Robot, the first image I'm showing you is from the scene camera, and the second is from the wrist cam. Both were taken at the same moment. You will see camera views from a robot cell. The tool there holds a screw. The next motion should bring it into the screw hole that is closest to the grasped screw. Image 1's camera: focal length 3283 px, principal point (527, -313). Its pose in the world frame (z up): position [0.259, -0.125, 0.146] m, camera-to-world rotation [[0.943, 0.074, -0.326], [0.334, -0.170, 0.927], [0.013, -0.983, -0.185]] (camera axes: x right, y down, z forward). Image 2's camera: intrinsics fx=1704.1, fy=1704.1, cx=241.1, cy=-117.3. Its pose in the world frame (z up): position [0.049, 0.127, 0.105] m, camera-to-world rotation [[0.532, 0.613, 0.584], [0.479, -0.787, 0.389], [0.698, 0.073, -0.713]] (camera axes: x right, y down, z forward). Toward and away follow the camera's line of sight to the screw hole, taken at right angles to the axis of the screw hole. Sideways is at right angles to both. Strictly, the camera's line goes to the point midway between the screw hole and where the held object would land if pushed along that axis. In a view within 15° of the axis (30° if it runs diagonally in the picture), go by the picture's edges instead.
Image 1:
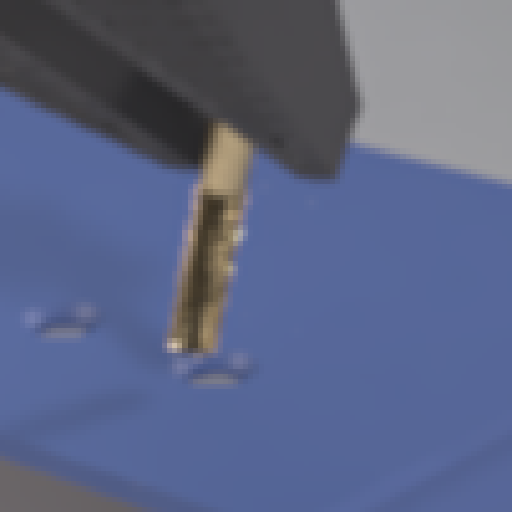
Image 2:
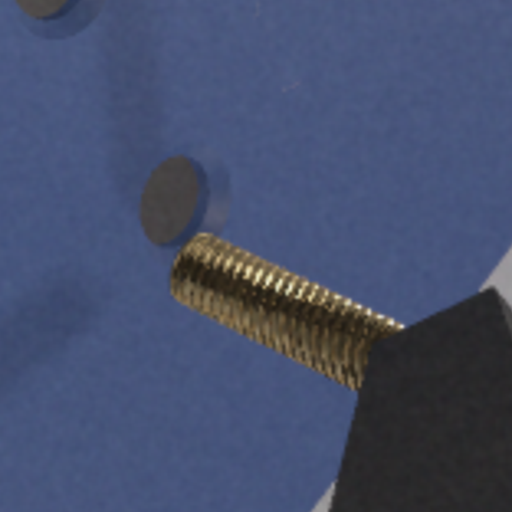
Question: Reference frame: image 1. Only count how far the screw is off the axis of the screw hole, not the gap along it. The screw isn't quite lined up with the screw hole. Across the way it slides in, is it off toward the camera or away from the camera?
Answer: toward

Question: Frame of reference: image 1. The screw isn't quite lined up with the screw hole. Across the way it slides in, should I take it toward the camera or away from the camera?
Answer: away

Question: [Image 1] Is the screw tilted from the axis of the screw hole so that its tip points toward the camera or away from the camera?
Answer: Away

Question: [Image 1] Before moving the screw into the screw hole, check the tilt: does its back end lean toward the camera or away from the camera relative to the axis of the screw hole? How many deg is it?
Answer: 8° toward

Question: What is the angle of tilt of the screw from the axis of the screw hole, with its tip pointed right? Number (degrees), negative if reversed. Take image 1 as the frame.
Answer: -10

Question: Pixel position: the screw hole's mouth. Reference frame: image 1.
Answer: (214, 367)

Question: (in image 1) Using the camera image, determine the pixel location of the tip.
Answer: (192, 344)

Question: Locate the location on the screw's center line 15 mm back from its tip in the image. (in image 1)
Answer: (219, 205)

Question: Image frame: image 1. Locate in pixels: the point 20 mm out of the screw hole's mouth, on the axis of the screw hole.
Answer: (213, 171)

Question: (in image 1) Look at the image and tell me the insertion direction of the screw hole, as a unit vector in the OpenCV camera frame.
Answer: [-0.01, 0.98, 0.19]

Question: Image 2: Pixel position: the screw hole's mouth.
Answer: (185, 204)

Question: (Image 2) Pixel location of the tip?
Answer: (191, 266)

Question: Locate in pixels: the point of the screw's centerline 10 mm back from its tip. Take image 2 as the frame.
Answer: (311, 325)

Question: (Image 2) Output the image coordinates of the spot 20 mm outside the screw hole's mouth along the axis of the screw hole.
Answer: (408, 273)

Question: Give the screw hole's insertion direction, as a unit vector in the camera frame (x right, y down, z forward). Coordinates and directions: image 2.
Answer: [-0.70, -0.07, 0.71]

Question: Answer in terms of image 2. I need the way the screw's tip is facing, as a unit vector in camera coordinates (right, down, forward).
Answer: [-0.77, -0.24, 0.59]

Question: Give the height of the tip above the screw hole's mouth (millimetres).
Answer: 3.9

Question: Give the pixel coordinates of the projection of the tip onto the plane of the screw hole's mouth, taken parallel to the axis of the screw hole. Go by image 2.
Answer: (152, 253)

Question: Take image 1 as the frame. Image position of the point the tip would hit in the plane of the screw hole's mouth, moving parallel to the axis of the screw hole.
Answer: (192, 382)

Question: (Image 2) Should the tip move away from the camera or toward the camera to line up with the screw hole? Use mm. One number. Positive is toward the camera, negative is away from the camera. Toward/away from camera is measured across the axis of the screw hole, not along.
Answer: -1.6
